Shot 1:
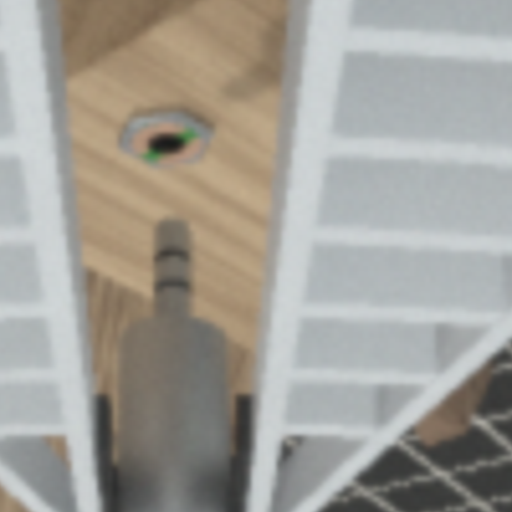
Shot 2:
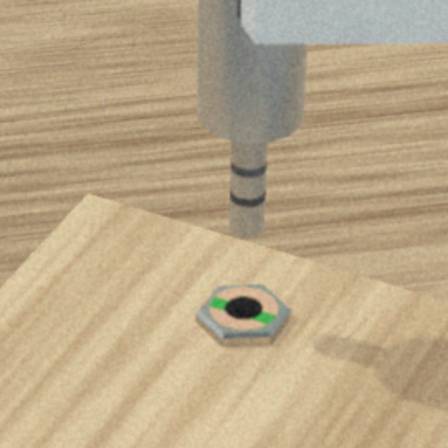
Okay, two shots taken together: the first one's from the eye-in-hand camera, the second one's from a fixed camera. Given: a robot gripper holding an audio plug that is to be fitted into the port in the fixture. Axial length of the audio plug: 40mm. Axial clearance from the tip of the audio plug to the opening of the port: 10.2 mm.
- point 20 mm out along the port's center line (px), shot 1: (166, 305)
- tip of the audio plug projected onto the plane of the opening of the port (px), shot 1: (172, 143)
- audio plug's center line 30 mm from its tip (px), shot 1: (173, 491)
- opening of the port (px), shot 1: (166, 143)
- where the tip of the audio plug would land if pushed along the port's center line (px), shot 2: (245, 311)
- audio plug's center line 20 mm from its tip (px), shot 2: (252, 59)

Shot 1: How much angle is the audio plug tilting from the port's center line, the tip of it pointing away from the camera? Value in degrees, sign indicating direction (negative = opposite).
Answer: 1

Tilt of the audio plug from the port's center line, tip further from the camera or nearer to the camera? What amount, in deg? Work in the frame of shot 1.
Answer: further, 1 degree

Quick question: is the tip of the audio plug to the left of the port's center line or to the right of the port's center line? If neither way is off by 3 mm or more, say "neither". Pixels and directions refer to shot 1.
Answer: neither
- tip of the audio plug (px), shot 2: (246, 231)
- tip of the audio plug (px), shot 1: (172, 223)
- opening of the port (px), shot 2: (243, 308)
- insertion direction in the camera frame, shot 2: [-0.04, 0.76, 0.65]
